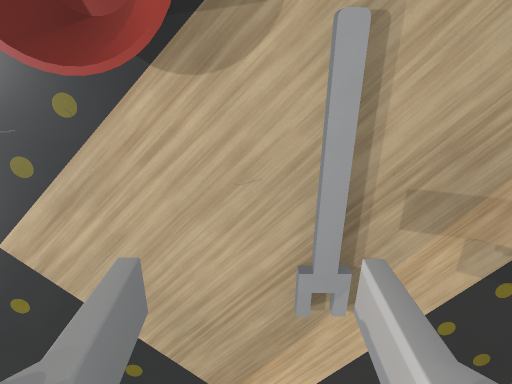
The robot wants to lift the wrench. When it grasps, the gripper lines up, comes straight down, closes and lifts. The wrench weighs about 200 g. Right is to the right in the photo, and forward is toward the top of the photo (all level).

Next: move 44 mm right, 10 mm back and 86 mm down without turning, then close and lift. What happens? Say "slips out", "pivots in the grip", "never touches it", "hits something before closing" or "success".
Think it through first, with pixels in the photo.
Open fingertips: (271, 199) and (389, 200)
Their height above the table: 2 mm
Way in: clear.
The fingers overlap it by 6 mm from their tips.
Width at the pads: 14 mm
Once gripped, the pads press on it head-on.
Weight: about 200 g
Center of mass: (331, 202), 1 mm horizontally from the middle of where it's gripped
The pads can hold that.
Answer: success
